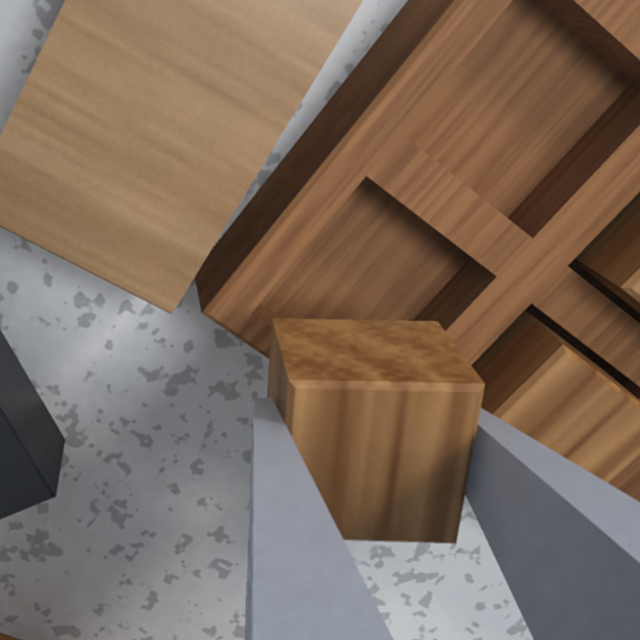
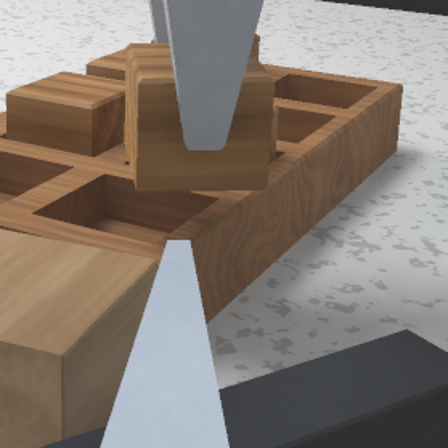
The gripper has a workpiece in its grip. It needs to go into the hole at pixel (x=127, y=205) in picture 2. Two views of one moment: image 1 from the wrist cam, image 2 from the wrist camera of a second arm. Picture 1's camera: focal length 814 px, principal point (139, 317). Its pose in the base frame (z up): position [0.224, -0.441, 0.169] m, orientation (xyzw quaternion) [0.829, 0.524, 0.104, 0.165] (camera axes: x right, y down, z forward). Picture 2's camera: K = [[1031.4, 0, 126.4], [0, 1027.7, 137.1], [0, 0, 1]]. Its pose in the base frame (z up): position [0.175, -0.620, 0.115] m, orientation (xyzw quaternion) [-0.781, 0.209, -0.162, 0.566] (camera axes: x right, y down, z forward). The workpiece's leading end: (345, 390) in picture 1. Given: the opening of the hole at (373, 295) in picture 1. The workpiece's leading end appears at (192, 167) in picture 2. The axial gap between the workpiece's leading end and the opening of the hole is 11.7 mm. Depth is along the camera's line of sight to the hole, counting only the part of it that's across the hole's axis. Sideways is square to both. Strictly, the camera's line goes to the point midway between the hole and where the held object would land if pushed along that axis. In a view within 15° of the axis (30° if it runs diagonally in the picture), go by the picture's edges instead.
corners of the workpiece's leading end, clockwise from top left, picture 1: (276, 321), (429, 324), (410, 455), (267, 451)
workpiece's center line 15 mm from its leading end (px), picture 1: (362, 431)
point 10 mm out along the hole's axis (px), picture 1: (388, 315)
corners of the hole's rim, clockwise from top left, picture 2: (30, 213), (104, 173), (219, 198), (154, 244)
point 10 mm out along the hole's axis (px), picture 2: (128, 166)
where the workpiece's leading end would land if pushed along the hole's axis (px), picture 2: (190, 215)
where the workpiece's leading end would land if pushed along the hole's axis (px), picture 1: (331, 362)

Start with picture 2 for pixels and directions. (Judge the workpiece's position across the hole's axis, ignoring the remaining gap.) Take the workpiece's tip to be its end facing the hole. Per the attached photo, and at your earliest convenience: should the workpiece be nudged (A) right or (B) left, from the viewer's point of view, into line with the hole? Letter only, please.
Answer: B

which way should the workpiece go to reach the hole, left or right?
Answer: left

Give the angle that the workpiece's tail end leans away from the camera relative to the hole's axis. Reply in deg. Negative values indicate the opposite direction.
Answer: -3

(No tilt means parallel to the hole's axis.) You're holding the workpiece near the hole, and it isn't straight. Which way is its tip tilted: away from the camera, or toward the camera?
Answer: away

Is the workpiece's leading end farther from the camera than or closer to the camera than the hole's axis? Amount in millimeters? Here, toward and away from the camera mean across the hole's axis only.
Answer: 4.7 mm closer

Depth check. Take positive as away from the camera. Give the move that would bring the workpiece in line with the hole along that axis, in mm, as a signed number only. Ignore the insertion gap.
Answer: +4.7

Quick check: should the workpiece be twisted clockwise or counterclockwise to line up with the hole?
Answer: clockwise

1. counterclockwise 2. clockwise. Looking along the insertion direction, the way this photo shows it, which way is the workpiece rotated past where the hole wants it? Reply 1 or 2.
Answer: 1
